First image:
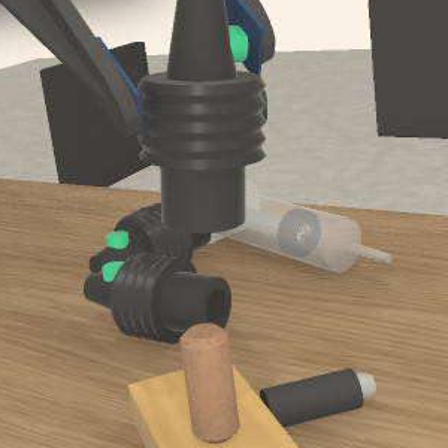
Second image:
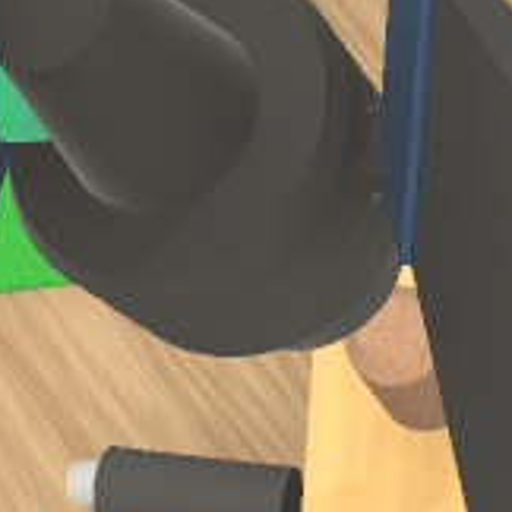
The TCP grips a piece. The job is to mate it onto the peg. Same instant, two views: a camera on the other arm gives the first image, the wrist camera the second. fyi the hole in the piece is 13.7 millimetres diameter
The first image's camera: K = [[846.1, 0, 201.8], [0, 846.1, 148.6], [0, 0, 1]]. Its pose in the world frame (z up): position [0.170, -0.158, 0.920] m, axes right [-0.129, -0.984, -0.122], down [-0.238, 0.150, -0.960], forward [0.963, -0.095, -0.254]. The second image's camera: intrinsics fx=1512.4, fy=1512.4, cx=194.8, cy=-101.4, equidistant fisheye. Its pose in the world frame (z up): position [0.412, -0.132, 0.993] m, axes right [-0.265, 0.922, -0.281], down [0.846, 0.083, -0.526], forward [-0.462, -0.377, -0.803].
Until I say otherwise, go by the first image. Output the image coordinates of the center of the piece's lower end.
(203, 220)
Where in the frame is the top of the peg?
(203, 331)
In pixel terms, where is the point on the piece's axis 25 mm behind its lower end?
(202, 122)
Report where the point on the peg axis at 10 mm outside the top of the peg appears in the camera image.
(198, 295)
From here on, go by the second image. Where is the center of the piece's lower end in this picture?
(306, 252)
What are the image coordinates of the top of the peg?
(392, 330)
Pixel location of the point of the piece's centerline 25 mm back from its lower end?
(212, 163)
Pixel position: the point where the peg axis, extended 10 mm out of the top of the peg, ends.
(377, 306)
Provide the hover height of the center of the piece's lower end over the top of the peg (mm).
29.5
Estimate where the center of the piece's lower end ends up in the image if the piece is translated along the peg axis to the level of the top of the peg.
(360, 331)
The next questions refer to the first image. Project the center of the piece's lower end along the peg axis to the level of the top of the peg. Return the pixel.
(217, 327)
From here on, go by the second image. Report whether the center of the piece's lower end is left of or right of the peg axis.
Left
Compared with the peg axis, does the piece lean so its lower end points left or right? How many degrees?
7° right
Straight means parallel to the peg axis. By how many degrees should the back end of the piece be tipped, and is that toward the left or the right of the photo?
7°, toward the right.
